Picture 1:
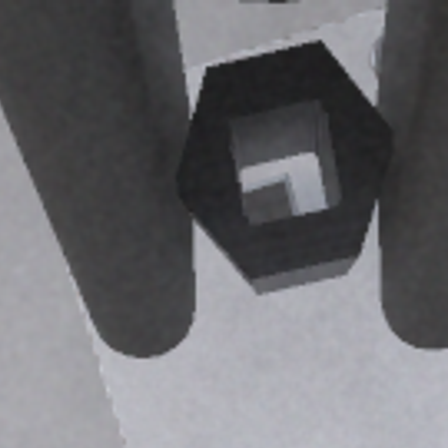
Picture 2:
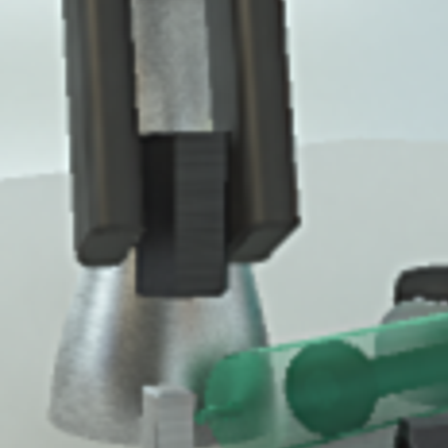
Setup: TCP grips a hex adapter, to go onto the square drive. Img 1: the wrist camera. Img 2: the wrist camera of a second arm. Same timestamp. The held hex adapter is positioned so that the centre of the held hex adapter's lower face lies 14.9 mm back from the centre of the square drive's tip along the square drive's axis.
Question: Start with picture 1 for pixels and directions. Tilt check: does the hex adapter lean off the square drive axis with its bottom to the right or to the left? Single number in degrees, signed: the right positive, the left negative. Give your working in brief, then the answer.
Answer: Bottom at (285, 202)
20 mm back along its center line: (284, 172)
If it were straight, that would be at (289, 190)
The difference has a component of 4.7 px to the left
At about 13.96 px/mm, that's 4.7 / 13.96 = 0.3 mm
Its upper end leans asin(0.3 / 20) = 1° that way, so its bottom points to the right
So: 1
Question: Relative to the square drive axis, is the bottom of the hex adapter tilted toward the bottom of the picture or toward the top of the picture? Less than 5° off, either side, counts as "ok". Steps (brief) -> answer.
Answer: Bottom at (285, 202)
20 mm back along its center line: (284, 172)
If it were straight, that would be at (289, 190)
The difference has a component of 18.5 px toward the top of the picture
At about 15.36 px/mm, that's 18.5 / 15.36 = 1.2 mm
Its upper end leans asin(1.2 / 20) = 3° that way, so its bottom points toward the bottom of the picture
So: ok
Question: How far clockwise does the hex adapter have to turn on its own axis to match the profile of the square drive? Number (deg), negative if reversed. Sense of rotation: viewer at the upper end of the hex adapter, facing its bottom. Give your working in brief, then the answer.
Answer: Across its bottom, its midline runs from (202, 222) to (369, 183)
Matched to the square drive, that would run from (203, 227) to (368, 177)
So it's rolled about 4° clockwise
So: -4
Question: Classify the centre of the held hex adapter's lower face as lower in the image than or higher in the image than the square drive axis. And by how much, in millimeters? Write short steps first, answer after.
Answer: Bottom at (285, 202), square drive at (265, 216)
Gap along the axis ≈ 14.9 mm
Pushed straight on, it lands at (283, 209)
Its miss has a component of 6.6 px toward the top of the picture
Scale that way ≈ 11.35 px/mm
Offset = 6.6 / 11.35 = 0.6 mm
So: higher, 0.6 mm
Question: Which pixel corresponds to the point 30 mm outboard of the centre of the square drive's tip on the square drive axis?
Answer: (266, 202)
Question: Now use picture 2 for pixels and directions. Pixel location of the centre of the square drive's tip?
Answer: (168, 388)
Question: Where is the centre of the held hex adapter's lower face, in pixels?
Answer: (182, 293)
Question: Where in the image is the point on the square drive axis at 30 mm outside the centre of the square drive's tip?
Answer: (175, 196)
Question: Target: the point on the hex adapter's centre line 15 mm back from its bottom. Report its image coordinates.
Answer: (182, 196)
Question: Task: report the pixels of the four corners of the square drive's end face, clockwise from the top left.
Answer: (146, 386), (176, 383), (191, 390), (160, 393)
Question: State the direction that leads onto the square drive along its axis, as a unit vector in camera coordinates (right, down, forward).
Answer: [0.00, 0.97, 0.25]
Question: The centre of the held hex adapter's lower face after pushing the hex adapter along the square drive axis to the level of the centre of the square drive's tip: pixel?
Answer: (178, 387)
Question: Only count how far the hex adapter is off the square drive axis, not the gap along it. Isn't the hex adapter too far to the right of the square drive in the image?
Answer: Yes
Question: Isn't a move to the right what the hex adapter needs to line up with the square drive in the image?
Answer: No
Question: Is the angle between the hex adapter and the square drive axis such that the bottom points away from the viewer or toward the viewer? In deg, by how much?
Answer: toward, 3°
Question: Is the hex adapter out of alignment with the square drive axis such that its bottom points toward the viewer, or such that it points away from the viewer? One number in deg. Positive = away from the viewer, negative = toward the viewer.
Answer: -3
